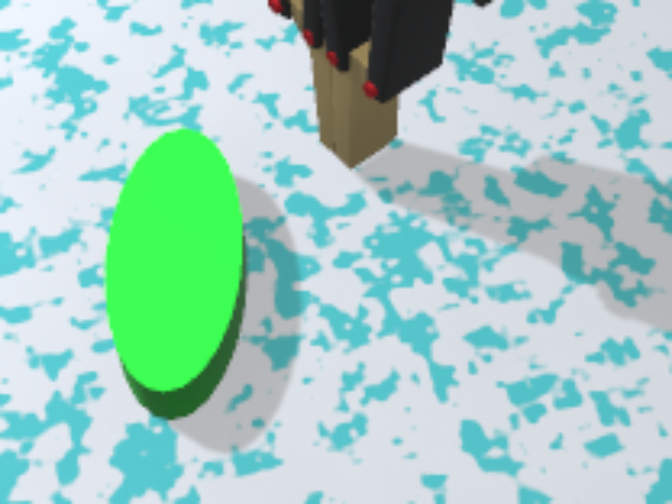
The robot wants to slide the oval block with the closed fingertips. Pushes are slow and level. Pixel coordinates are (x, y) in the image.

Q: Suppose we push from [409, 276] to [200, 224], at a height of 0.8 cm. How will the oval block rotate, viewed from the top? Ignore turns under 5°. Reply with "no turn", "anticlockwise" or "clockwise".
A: anticlockwise
